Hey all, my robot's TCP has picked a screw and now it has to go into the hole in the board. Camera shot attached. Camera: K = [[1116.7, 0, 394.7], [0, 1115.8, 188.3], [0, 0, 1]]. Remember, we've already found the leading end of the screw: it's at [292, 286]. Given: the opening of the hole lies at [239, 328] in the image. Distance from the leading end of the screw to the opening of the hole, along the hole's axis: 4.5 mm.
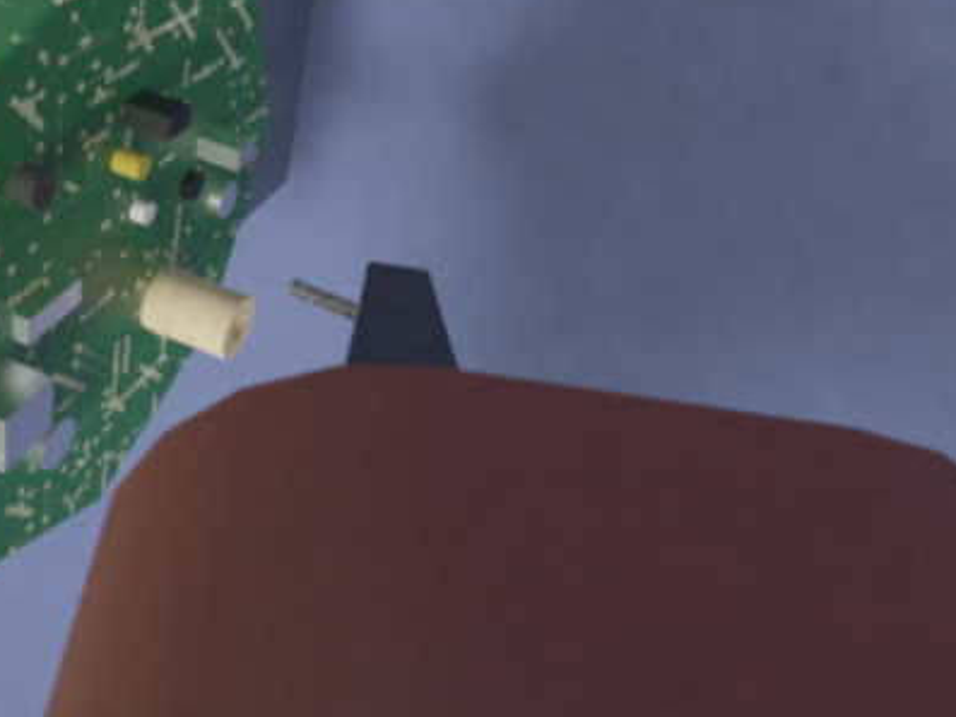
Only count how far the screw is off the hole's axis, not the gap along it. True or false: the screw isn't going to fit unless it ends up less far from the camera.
True

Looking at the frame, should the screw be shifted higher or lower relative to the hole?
Lower

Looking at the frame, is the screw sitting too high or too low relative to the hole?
Too high

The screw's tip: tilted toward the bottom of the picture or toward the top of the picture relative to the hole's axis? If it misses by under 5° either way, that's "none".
none

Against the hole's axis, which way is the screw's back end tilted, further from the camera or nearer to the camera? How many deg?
nearer, 3°
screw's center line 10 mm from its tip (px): [348, 310]
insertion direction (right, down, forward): [-0.92, -0.32, 0.23]
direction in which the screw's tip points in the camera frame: [-0.90, -0.34, 0.28]
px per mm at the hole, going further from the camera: 2.0
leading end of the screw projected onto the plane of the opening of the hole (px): [266, 276]
